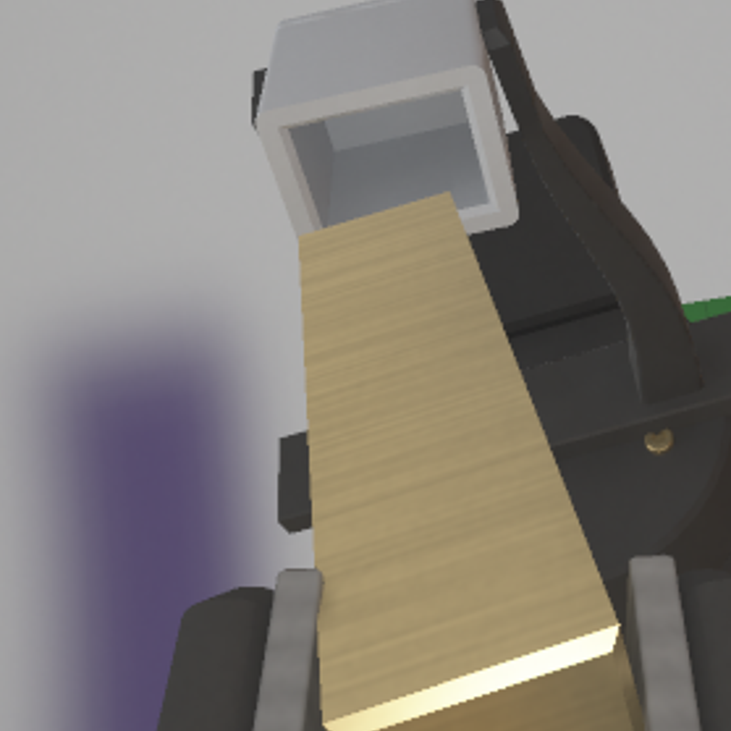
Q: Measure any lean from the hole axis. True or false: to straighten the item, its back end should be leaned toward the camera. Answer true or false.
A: false
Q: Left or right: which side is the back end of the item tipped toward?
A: Right
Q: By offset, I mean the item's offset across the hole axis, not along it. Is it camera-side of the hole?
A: Yes.
